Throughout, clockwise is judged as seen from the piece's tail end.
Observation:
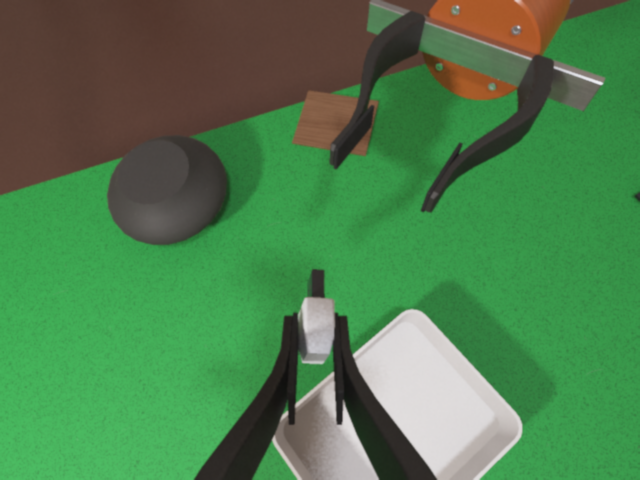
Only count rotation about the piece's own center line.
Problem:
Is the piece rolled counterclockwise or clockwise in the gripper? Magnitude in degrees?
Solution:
10° clockwise
